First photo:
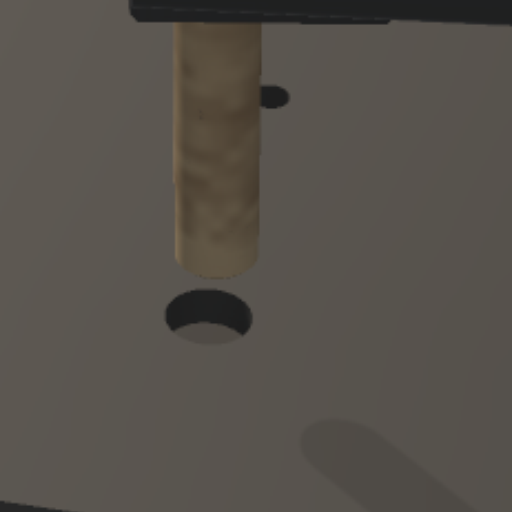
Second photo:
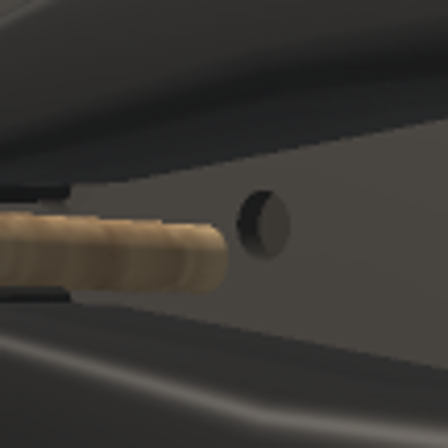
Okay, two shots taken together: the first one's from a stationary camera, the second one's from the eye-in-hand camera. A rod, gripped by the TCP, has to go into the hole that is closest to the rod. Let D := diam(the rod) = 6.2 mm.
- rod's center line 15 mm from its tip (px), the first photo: (217, 88)
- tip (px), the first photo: (216, 256)
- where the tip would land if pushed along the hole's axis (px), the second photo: (263, 259)
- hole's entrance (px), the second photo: (263, 225)
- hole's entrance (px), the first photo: (208, 316)
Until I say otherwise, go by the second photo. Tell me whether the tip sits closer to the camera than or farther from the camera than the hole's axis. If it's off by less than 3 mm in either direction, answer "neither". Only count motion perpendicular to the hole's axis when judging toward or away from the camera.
neither
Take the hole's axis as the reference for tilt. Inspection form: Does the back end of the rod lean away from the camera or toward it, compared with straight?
The back end leans 2° away from the camera.
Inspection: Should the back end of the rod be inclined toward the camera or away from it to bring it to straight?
The back end should be inclined 2° toward the camera.
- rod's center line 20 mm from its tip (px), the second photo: (42, 252)
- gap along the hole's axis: 8 mm
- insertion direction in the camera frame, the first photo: [-0.07, 0.76, 0.65]
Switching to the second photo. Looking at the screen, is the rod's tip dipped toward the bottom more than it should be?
Yes
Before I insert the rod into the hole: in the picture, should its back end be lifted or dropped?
Dropped
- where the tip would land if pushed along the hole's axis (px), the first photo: (211, 343)
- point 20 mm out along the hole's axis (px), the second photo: (119, 223)
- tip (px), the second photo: (206, 259)
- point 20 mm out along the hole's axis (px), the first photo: (221, 105)
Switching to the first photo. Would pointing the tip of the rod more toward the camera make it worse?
Yes
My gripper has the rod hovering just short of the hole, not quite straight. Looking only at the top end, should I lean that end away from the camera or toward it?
Toward the camera.
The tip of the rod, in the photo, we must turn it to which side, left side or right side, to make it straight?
left
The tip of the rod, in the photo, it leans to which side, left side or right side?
right
